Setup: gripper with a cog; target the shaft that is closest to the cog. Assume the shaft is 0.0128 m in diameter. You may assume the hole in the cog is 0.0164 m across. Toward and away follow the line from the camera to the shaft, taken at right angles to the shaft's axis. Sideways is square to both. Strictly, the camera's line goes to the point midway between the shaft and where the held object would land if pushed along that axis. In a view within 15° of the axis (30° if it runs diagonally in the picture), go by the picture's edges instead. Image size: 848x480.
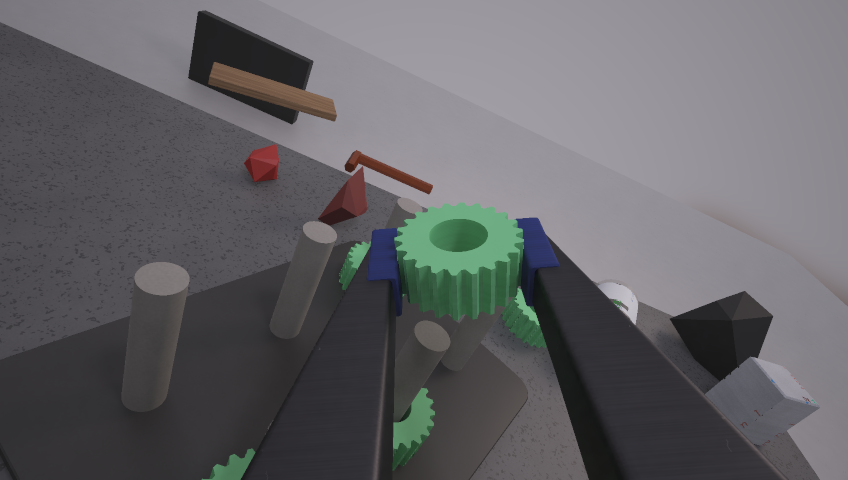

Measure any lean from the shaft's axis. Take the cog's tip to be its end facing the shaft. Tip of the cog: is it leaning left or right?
Right.
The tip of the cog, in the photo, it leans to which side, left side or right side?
right
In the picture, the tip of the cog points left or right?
right
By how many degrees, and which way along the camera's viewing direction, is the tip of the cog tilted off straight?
13° away from the camera
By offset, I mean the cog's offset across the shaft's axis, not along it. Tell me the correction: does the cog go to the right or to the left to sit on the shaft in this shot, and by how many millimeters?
To the right, 2.3 millimeters
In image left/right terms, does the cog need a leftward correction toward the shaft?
No
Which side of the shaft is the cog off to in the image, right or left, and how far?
Left, 2.3 mm
